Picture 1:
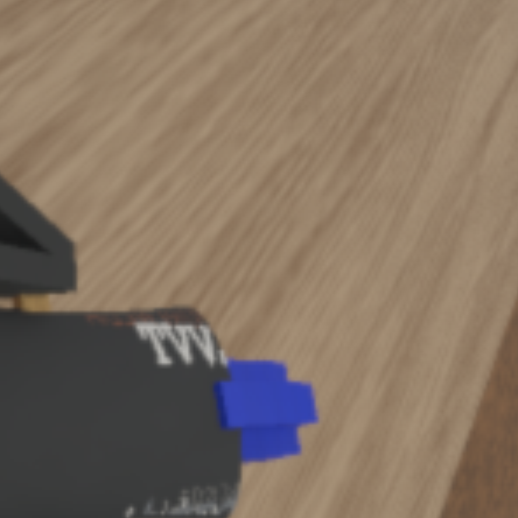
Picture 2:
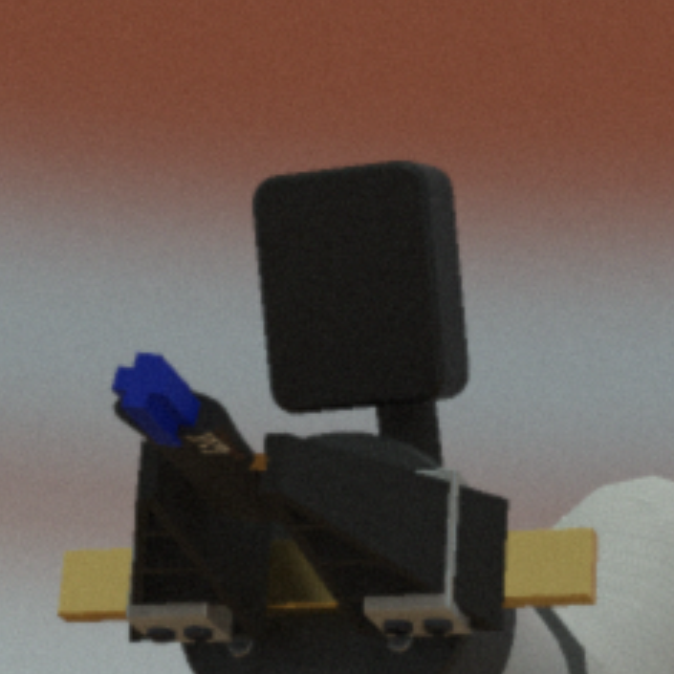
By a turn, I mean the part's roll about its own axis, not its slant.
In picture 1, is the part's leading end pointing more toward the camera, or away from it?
Away
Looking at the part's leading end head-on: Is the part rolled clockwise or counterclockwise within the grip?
Clockwise
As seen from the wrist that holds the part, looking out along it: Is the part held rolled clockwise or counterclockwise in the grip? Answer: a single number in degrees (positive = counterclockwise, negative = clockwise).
10
